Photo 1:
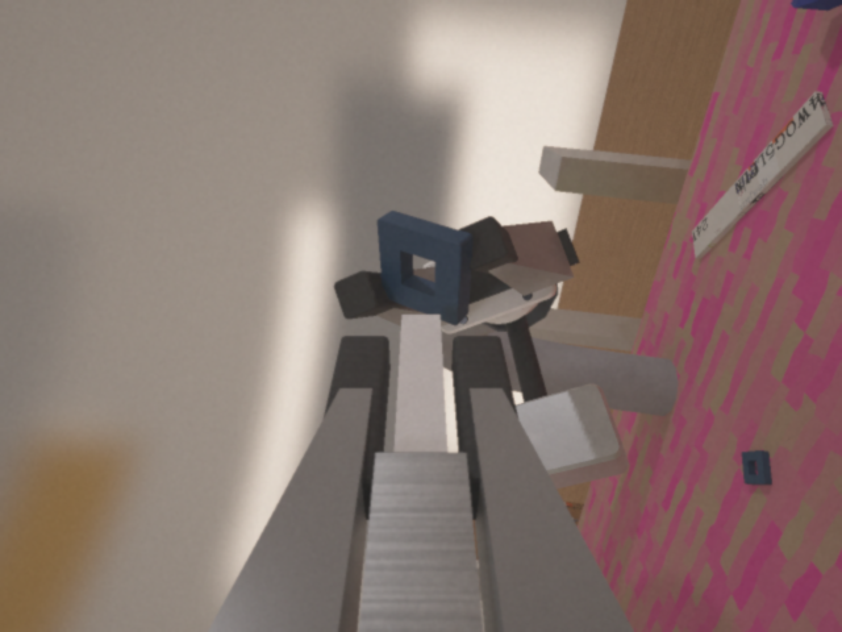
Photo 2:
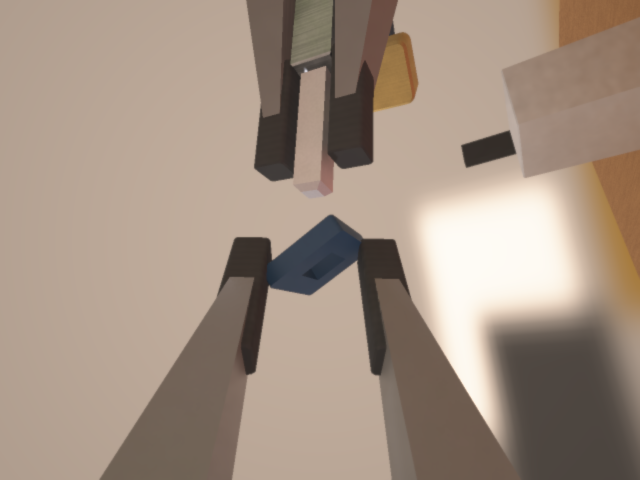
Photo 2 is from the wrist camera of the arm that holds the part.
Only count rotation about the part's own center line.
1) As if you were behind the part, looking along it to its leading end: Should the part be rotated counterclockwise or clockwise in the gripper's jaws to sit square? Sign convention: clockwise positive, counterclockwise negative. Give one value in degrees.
+30
